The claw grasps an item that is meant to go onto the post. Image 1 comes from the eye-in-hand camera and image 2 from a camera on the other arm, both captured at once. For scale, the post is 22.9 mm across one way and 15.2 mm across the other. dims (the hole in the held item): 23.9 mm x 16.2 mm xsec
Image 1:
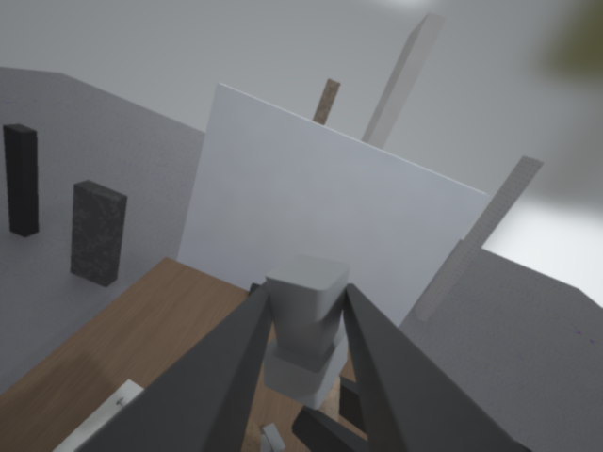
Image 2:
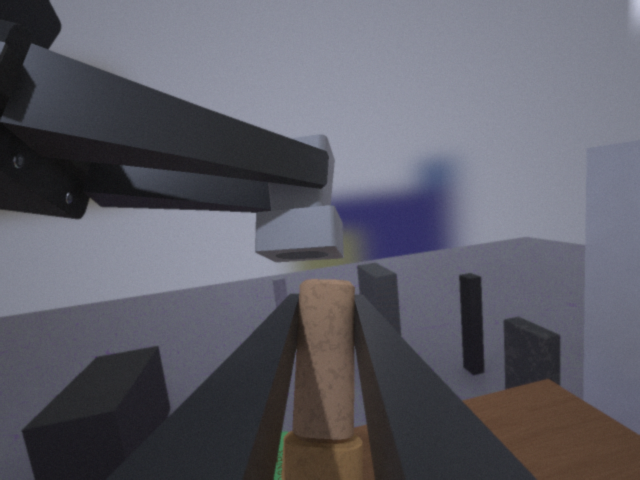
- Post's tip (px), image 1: (323, 379)
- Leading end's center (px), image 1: (307, 371)
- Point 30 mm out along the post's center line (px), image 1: (325, 324)
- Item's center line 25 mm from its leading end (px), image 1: (308, 323)
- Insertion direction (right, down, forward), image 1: [-0.01, 0.98, 0.18]
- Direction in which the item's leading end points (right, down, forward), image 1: [-0.01, 0.97, 0.24]
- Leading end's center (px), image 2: (301, 255)
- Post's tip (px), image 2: (327, 281)
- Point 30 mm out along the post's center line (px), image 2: (329, 213)
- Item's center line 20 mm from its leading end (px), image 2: (301, 212)
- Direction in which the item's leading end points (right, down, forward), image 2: [0.02, 0.97, -0.25]
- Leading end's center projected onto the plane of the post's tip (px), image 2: (300, 281)
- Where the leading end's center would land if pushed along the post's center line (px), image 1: (307, 393)
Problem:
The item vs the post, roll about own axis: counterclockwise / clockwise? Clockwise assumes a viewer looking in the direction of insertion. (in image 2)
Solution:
Clockwise
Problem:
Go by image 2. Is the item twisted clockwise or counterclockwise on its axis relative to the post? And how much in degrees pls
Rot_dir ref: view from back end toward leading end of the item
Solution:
9 degrees clockwise
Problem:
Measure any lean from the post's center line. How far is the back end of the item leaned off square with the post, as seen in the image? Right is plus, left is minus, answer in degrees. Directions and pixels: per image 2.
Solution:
-3°
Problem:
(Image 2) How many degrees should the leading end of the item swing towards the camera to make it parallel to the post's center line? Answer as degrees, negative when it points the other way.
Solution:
1
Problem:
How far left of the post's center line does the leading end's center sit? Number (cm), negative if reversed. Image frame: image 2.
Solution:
1.14
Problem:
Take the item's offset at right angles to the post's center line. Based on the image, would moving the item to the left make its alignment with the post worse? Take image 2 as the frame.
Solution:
Yes
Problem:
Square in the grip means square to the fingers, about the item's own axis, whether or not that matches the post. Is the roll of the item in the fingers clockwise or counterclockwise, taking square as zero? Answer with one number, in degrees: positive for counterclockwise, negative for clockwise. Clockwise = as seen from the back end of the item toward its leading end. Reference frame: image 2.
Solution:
-27
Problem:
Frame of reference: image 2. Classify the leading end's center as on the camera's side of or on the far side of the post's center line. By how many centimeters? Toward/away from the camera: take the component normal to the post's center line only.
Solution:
0.55 cm to the far side
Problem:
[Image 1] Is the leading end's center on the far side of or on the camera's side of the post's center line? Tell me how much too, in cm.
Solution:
1.00 cm to the camera's side
